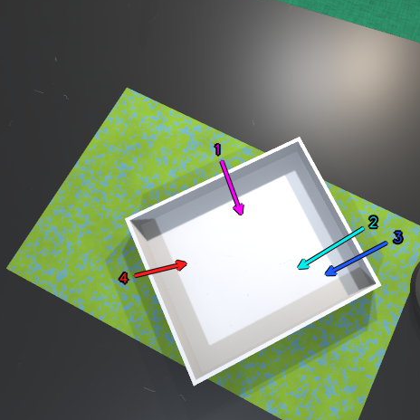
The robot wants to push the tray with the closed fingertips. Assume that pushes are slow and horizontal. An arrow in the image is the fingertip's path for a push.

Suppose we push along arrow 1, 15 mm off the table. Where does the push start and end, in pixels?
From (221, 161) to (240, 213)

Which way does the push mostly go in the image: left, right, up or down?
down

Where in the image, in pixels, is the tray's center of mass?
(252, 253)

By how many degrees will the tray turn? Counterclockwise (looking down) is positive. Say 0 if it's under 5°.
0
